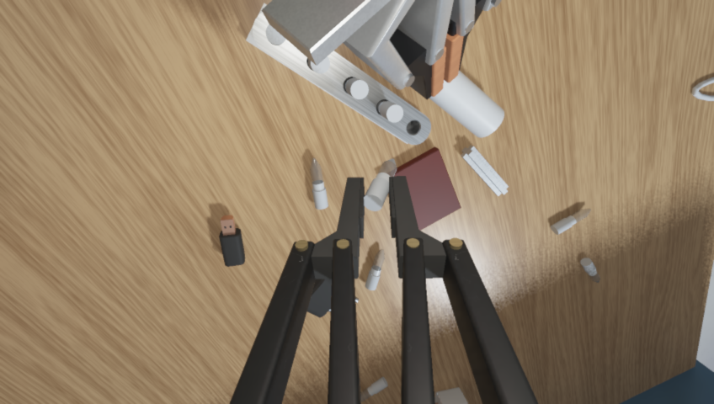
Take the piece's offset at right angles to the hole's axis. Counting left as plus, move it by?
-25 mm
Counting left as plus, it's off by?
25 mm
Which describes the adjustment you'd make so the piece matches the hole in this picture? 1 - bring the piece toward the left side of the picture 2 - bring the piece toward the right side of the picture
2
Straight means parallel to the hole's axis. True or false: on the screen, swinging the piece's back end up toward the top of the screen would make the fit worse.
False
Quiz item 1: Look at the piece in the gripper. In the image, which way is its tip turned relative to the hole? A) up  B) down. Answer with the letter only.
A
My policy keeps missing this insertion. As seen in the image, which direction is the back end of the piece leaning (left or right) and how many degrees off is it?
Left, 31 degrees
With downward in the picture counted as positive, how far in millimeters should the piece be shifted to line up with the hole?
-9 mm
